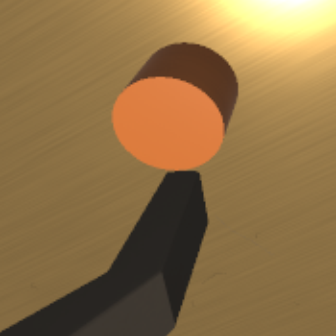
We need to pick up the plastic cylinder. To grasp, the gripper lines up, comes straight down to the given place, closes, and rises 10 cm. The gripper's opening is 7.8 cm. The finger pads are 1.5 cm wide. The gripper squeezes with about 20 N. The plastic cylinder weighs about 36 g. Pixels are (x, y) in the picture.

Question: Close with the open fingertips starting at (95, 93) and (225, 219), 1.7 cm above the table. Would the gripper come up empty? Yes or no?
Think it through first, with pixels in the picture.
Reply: Way in: clear.
The fingers overlap it by 1.4 cm from their tips.
They only catch its edge, so the first finger pushes it aside.
Answer: Yes
